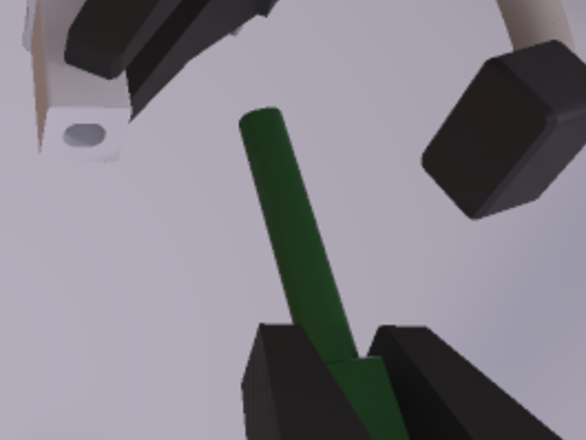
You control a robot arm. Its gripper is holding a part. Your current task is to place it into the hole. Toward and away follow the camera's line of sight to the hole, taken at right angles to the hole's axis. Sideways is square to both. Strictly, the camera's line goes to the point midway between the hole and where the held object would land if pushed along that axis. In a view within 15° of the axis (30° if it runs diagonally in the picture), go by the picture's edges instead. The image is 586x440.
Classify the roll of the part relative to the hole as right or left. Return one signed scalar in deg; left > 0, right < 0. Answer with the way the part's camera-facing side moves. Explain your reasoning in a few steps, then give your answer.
Across its tip, its midline runs from [238, 125] to [281, 116]
Matched to the hole, that would run from [239, 120] to [280, 120]
So it's rolled about 17° left
Final answer: 17
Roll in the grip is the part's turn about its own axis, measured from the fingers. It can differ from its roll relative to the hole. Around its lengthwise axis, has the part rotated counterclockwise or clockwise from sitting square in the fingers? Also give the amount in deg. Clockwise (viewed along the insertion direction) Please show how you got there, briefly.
Across its tip, its midline runs from [238, 125] to [281, 116]
Square in the fingers, that would run from [239, 120] to [280, 120]
So it's rolled about 17° counterclockwise
Final answer: Counterclockwise, 17 deg
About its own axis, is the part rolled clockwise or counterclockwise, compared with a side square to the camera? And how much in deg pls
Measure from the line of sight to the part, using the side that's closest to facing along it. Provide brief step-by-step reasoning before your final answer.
Across its tip, its midline runs from [238, 125] to [281, 116]
Square to the camera, that would run from [239, 128] to [281, 112]
So it's rolled about 12° clockwise
Final answer: Clockwise, 12 deg
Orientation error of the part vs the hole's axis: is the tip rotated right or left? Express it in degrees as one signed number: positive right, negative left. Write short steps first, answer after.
Tip at [260, 120]
50 mm back along its center line: [325, 342]
If it were straight, that would be at [320, 350]
The difference has a component of 5.1 px right
At about 7.25 px/mm, that's 5.1 / 7.25 = 0.7 mm
Its rear end leans asin(0.7 / 50) = 1° that way, so its tip points left
Final answer: -1
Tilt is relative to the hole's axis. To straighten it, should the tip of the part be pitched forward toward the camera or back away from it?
The tip should be pitched forward toward the camera.
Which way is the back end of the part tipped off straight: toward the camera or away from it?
The back end is tipped toward the camera.
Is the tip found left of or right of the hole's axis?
Right
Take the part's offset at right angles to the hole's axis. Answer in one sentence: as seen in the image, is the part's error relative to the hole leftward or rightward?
Its error is rightward.
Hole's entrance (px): [84, 135]
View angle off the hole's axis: 44 deg
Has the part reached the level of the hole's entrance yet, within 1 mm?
Yes
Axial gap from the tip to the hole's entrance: 0.3 mm
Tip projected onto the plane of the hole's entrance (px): [259, 119]
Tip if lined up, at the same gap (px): [84, 136]
